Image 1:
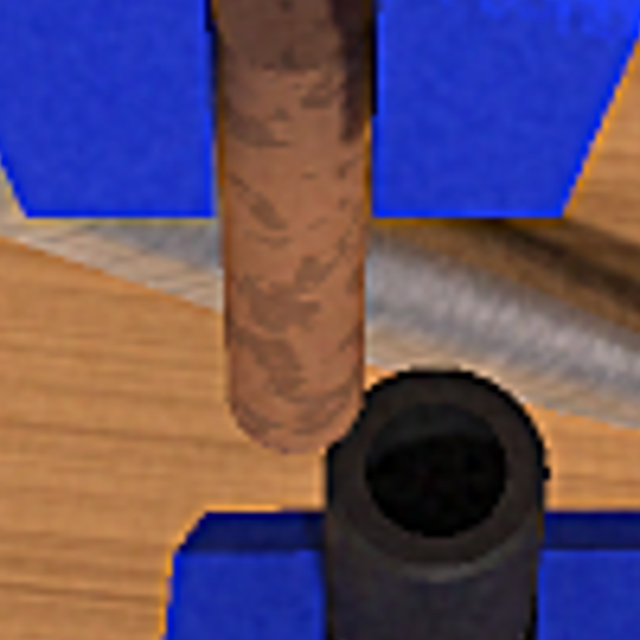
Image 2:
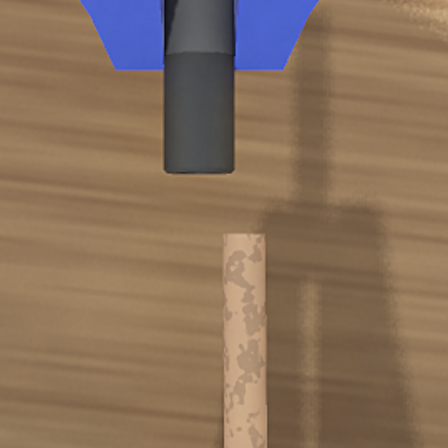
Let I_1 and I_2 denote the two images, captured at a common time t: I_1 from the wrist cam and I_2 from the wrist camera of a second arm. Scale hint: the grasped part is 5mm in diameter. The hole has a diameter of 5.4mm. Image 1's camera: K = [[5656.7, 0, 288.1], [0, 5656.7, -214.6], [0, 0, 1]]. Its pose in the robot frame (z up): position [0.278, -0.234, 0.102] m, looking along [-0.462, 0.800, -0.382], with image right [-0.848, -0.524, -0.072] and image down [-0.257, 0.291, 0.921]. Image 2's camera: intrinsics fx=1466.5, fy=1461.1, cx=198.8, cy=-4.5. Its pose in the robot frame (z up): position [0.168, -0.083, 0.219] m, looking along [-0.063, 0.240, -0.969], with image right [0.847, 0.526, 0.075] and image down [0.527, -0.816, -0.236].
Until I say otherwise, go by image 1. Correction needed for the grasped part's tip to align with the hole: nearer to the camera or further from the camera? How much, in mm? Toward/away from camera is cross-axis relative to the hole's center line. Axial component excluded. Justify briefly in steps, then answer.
Image 1: tip at (295, 389), hole at (436, 469)
Image 2: tip at (244, 234), hole at (199, 173)
Let g be the gap along the axis, d the offset away from image 1's camera, and s the offset to the right in image 1
s ≈ -5.4 mm
In image 1 it looks 2.6 mm out along the axis: 0.33 g + 0.94 d + 0.04 s = 2.6
In image 2 it looks 7.2 mm out along the axis: 1.0 g + 0.05 d = 7.2
Solving: g = 7.2 mm, d = 0.5 mm
Answer: nearer, 0.5 mm
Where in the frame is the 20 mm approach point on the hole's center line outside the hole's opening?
(448, 276)
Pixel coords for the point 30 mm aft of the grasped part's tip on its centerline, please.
(292, 64)
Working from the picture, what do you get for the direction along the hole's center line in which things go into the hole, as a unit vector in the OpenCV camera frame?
[0.00, 0.44, 0.90]
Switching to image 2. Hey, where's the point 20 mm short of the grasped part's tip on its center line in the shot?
(245, 407)
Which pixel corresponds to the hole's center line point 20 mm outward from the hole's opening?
(199, 344)
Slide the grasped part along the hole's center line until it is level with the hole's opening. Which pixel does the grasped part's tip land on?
(243, 173)
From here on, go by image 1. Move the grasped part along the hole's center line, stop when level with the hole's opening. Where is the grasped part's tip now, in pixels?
(295, 455)
